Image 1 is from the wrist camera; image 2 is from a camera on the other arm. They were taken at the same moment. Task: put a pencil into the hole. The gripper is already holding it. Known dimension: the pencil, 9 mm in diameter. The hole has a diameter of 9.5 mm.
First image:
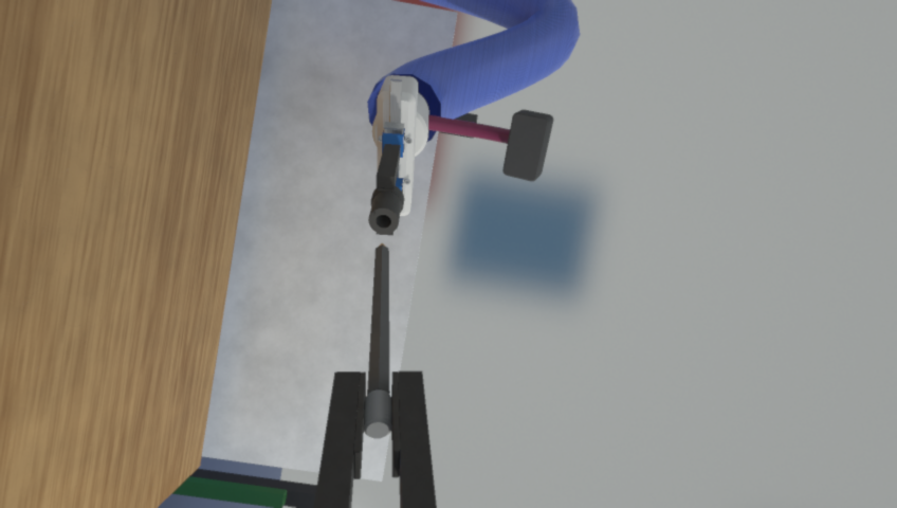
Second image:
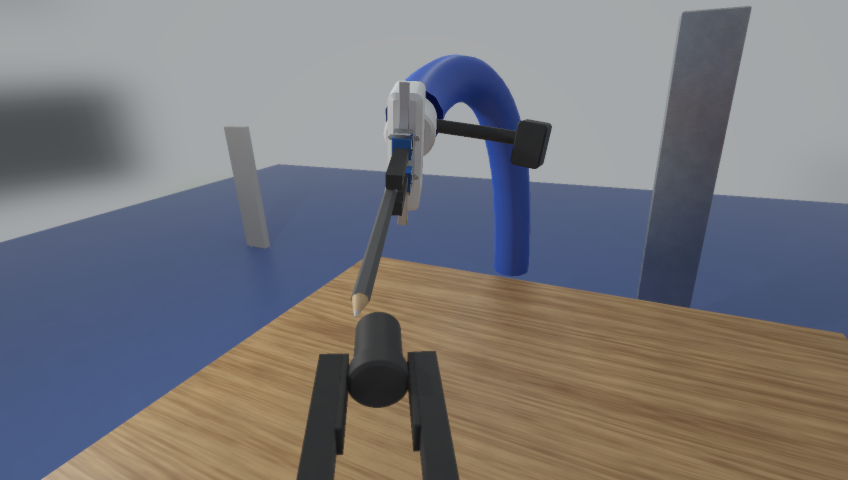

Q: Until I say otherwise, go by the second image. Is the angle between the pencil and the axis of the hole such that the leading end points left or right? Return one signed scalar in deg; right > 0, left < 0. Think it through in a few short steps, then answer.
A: Leading end at (355, 316)
50 mm back along its center line: (372, 255)
If it were straight, that would be at (359, 262)
The difference has a component of 12.6 px right
At about 1.9 px/mm, that's 12.6 / 1.9 = 6.6 mm
Its rear end leans asin(6.6 / 50) = 8° that way, so its leading end points left
=> -8
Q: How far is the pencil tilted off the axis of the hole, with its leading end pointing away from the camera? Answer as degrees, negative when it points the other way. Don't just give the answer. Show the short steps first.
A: Leading end at (355, 316)
50 mm back along its center line: (372, 255)
If it were straight, that would be at (359, 262)
The difference has a component of 7.7 px closer to the camera
At about 1.68 px/mm, that's 7.7 / 1.68 = 4.6 mm
Its rear end leans asin(4.6 / 50) = 5° that way, so its leading end points farther from the camera
=> 5
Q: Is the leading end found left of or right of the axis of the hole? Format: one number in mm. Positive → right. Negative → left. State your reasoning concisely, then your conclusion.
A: Leading end at (355, 316), hole at (378, 330)
Gap along the axis ≈ 9.6 mm
Pushed straight in, it lands at (354, 330)
Its miss has a component of 23.9 px left
Scale that way ≈ 2.45 px/mm
Offset = 23.9 / 2.45 = 9.8 mm
=> -9.8
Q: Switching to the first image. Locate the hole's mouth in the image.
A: (383, 221)
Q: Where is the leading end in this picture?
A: (382, 243)
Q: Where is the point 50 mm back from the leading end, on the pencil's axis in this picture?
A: (381, 283)
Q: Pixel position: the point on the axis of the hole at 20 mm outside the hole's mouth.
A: (380, 238)
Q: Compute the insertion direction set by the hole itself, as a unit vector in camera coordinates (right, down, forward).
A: [-0.02, -0.54, 0.84]
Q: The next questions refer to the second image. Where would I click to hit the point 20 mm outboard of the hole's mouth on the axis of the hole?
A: (378, 303)
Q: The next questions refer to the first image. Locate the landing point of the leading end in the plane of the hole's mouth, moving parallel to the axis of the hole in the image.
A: (383, 235)
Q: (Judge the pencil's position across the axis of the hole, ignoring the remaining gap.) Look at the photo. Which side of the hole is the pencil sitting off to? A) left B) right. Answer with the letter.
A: B
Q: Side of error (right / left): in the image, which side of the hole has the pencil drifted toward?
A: Right
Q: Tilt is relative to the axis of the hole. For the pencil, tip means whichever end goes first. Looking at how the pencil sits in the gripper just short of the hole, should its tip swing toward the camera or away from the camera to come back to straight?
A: Its tip should swing 9° toward the camera.
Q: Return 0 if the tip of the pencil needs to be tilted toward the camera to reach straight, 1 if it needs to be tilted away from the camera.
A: 0
